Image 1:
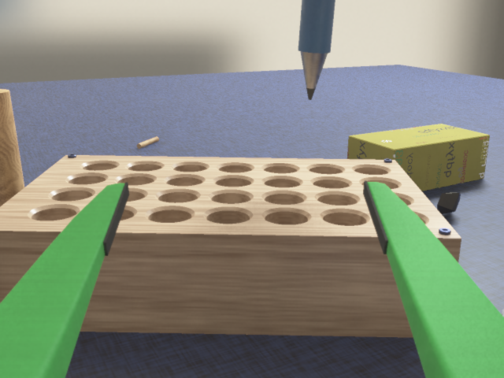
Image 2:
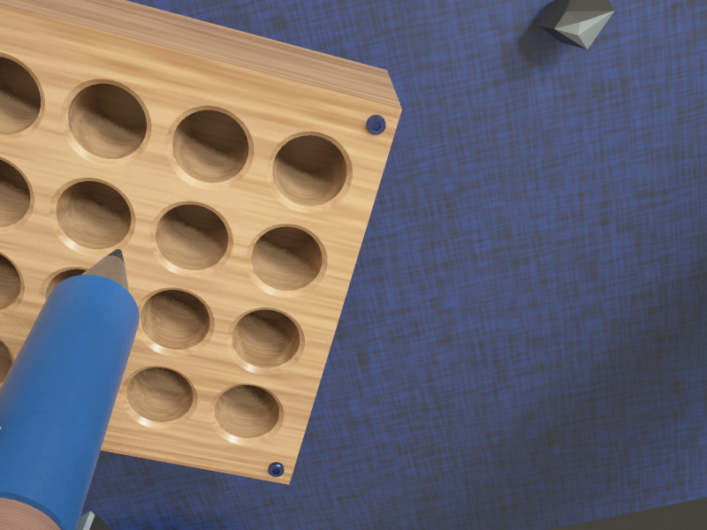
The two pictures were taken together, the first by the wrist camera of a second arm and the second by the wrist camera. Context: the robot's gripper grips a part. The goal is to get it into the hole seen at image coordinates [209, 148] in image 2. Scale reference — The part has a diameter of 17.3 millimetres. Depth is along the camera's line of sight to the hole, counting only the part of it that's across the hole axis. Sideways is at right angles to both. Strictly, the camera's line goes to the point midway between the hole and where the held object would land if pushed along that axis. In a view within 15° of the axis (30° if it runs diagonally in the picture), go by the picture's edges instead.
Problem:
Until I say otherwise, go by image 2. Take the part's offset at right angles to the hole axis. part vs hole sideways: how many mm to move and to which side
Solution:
9.0 mm, right
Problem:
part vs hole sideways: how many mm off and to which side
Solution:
9.0 mm, left
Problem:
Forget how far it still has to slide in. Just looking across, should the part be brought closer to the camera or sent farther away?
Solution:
closer
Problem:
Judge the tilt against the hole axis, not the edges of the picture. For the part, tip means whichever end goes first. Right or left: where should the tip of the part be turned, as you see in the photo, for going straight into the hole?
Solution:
right
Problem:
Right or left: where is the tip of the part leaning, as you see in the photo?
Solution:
left
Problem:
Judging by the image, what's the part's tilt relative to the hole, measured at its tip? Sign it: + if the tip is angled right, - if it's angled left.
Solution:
-3°
